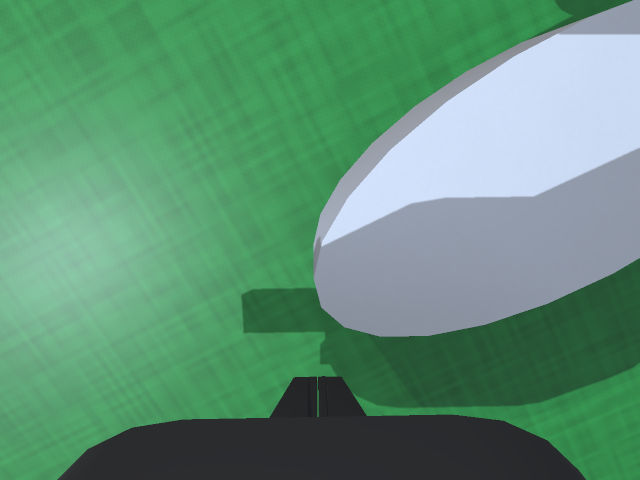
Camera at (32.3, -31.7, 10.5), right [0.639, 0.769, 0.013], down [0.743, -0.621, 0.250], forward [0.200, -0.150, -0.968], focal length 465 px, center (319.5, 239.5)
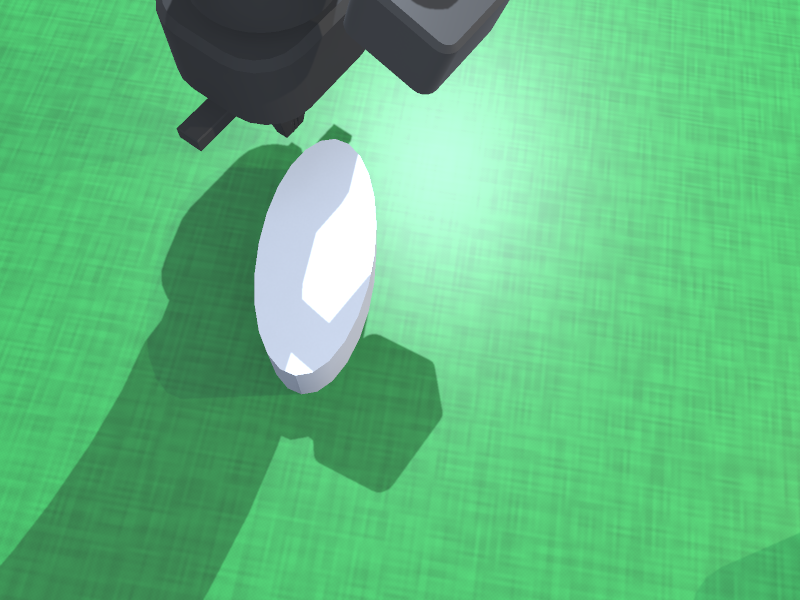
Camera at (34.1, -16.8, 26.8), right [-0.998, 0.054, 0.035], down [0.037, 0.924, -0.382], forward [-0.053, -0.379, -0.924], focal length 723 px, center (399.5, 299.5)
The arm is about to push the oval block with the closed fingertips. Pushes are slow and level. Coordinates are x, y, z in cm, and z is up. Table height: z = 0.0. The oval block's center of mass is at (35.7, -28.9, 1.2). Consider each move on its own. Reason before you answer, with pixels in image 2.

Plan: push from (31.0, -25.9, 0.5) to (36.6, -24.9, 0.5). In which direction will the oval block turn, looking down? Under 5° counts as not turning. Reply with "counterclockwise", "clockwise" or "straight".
Center of mass: (318, 263)
Path: (443, 338) to (297, 368)
Looking along the push, its line passes 3.8 cm left of the center of mass.
Pushing on the left turns it clockwise.
Answer: clockwise

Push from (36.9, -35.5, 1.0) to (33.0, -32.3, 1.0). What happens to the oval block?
Center of mass: (318, 263)
Path: (290, 127) to (384, 188)
Looking along the push, its line passes 4.4 cm left of the center of mass.
Pushing on the left turns it clockwise.
Answer: It slides, and turns clockwise by about 30° (seen from above).

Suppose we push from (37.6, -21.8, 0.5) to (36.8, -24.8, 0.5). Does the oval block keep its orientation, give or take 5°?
Center of mass: (318, 263)
Path: (269, 453) to (292, 371)
The line of the push goes through the center of mass.
That leaves almost no lever to turn it.
Answer: Yes

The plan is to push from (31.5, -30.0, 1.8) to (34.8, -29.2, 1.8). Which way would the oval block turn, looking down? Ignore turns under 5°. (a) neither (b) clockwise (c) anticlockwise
Center of mass: (318, 263)
Path: (426, 227) to (342, 249)
The line of the push goes through the center of mass.
That leaves almost no lever to turn it.
Answer: a
